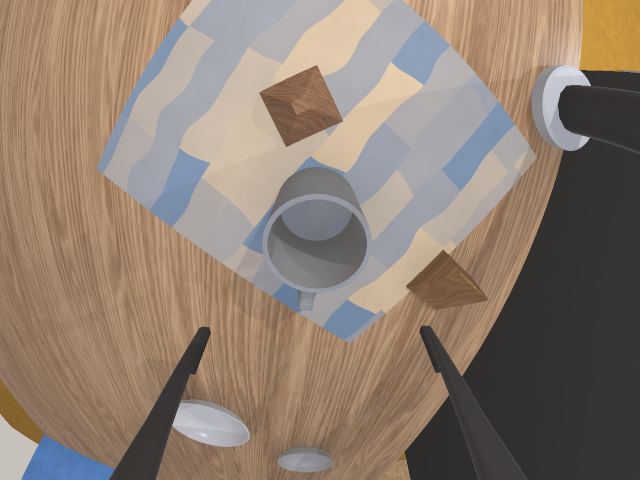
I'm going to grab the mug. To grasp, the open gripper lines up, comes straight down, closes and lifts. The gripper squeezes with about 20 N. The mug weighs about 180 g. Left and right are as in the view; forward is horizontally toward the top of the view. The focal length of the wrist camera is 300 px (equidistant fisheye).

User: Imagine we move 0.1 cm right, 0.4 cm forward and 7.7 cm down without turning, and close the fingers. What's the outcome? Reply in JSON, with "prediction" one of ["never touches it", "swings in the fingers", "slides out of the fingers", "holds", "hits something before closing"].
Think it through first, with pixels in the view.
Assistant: Open fingertips: [242, 251] and [390, 250]
Their height above the table: 7.3 cm
Way in: clear.
The fingers overlap it by 0.9 cm from their tips.
Width at the pads: 6.9 cm
Once gripped, the pads press on it about 10° from head-on.
Weight: about 180 g
Center of mass: [315, 227], 0.8 cm horizontally from the middle of where it's gripped
The pads can hold that.
Answer: {"prediction": "holds"}
